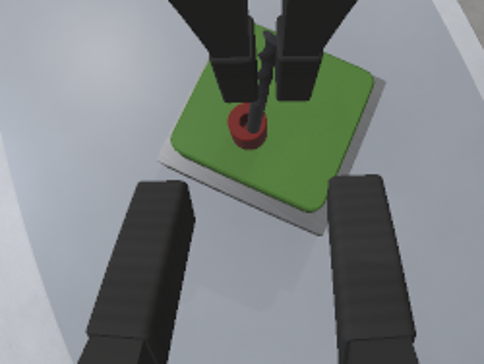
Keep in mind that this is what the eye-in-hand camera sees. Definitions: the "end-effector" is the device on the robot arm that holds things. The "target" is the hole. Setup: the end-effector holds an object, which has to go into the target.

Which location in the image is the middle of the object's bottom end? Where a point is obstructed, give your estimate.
(253, 127)
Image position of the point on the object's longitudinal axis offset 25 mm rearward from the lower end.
(257, 105)
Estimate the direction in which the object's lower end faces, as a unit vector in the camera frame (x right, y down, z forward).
[-0.09, 0.26, 0.96]
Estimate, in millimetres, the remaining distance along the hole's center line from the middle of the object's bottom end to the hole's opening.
Hard to tell from nearly end-on: roughly 0 to 17 mm. A look from the side would help.
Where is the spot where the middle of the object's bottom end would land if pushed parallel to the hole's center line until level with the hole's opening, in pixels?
(254, 134)
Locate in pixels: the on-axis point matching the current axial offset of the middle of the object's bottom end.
(245, 113)
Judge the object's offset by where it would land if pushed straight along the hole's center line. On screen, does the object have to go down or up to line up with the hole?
Up
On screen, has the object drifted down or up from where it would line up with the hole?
Down
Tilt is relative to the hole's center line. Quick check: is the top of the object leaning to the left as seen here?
No.
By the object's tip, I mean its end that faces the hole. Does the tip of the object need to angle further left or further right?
Further right
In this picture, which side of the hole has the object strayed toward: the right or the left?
It has strayed toward the right.
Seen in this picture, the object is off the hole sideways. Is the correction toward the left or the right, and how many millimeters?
Toward the left, 2.8 mm
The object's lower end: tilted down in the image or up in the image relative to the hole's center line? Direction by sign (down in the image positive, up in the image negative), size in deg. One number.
3
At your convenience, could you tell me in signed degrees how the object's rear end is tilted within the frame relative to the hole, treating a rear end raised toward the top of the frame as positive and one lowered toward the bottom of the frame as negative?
+3°
